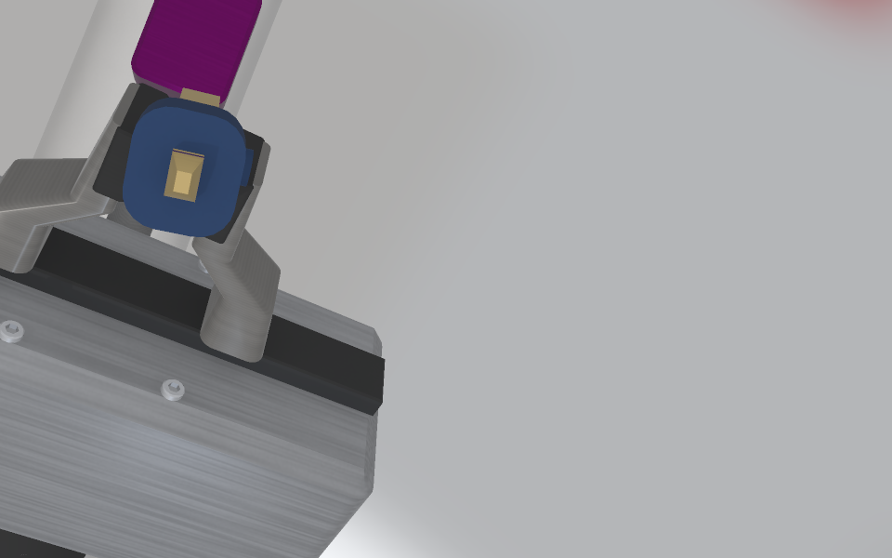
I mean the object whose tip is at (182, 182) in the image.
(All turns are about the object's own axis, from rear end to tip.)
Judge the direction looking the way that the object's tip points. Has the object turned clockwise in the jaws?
Yes
